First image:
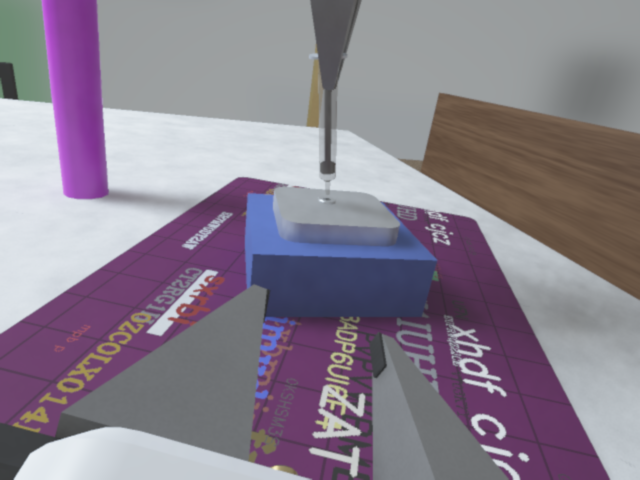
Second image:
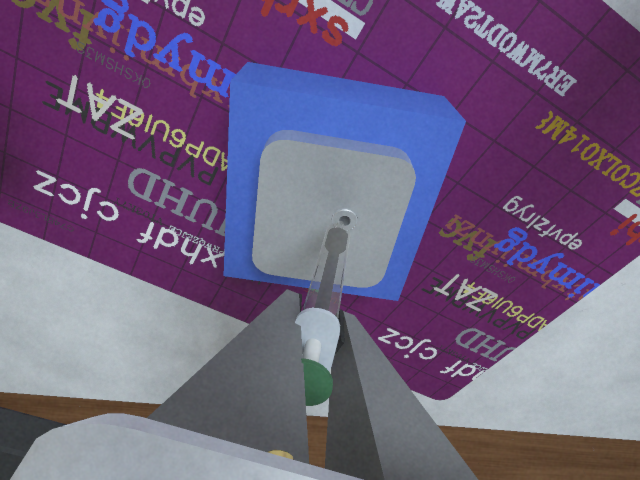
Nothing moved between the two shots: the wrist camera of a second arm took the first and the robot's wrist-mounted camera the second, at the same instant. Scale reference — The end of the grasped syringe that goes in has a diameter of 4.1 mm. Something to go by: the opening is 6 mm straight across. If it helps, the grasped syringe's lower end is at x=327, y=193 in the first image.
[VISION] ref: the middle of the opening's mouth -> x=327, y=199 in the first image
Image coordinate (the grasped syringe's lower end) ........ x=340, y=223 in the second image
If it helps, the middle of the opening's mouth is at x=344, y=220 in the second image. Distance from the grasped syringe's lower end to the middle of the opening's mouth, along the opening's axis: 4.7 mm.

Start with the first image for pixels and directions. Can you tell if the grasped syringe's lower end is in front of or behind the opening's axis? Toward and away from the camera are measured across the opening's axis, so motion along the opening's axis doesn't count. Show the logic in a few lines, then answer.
The first image: tip at x=327, y=193, opening at x=327, y=199
The second image: tip at x=340, y=223, opening at x=344, y=220
Let g be the gap along the axis, d the offset away from the first image's camera, and s the offset to the right in the first image
s ≈ -0.2 mm
In the first image it looks 3.7 mm out along the axis: 0.95 g + 0.31 d = 3.7
In the second image it looks -2.1 mm across the axis (right is positive): 0.89 d - 0.47 s = -2.1
Solving: g = 4.7 mm, d = -2.5 mm
Final answer: In front
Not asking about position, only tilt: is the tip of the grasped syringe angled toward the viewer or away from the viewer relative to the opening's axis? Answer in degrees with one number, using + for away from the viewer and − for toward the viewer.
10
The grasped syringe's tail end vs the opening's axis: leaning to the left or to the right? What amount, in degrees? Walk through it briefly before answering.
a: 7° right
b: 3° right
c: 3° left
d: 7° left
Tip at x=327, y=193
50 mm back along its center line: x=327, y=124
If it were straight, that would be at x=337, y=122
The difference has a component of 9.5 px to the left
At about 1.52 px/mm, that's 9.5 / 1.52 = 6.2 mm
Its tail end leans asin(6.2 / 50) = 7° that way, so its tip points to the right
Final answer: d
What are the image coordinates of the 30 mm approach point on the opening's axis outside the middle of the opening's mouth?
x=333, y=158
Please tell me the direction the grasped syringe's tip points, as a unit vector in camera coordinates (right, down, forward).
[0.01, 0.84, 0.55]
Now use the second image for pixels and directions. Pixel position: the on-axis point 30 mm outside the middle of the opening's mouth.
x=346, y=257
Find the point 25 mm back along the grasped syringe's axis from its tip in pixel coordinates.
x=335, y=245
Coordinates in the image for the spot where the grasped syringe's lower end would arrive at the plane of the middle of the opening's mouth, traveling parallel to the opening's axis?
x=340, y=218
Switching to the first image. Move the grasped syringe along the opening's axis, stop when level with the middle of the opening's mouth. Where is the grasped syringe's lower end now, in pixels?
x=326, y=200
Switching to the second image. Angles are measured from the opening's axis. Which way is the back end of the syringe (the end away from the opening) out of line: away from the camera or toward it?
Toward it
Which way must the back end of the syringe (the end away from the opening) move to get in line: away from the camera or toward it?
Away from the camera
